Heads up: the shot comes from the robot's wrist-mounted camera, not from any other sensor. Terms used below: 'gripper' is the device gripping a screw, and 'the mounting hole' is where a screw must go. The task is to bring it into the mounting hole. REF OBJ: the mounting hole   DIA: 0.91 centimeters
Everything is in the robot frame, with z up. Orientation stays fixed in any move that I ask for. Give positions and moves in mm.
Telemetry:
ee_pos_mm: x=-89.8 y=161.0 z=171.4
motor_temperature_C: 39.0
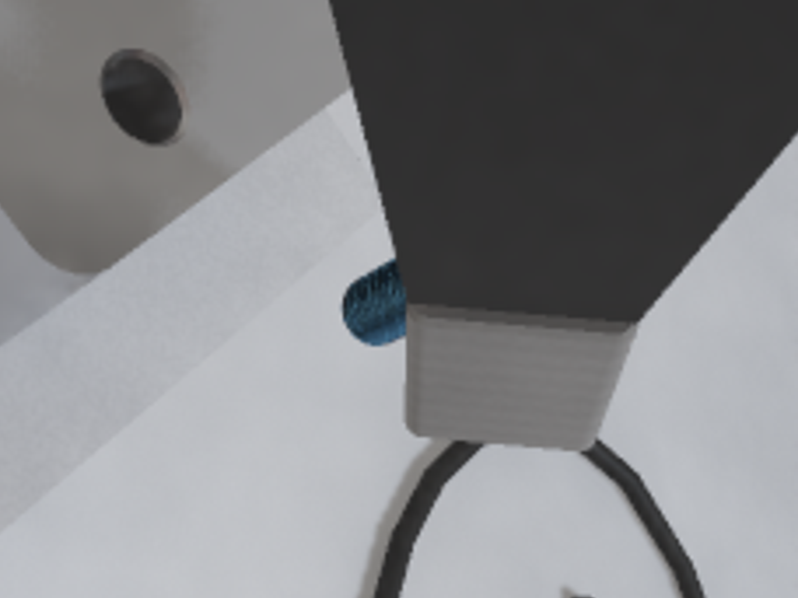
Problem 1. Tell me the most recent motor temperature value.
39.0 C
